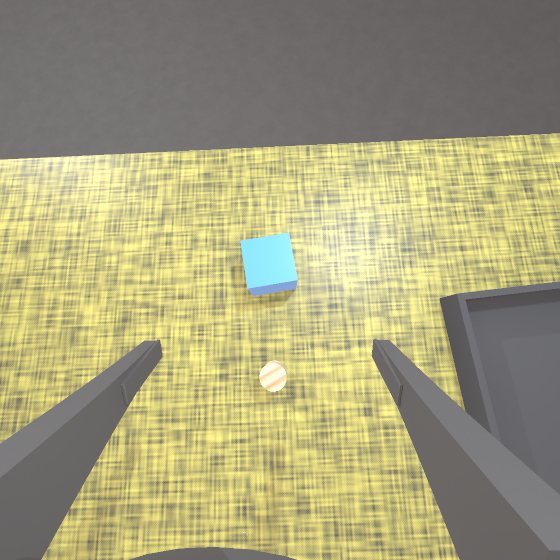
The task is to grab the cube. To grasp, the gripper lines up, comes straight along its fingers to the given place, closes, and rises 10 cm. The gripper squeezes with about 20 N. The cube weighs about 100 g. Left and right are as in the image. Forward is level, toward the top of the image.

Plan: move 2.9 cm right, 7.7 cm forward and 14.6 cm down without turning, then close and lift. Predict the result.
A finger hits the cube on the way in.

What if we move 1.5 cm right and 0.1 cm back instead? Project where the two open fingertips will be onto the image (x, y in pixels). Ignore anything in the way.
[191, 350] and [403, 349]

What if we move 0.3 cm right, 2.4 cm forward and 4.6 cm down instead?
[198, 308] and [353, 307]

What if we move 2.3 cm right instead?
[208, 346] and [420, 346]

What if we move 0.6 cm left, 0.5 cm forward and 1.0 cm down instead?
[159, 337] and [354, 336]
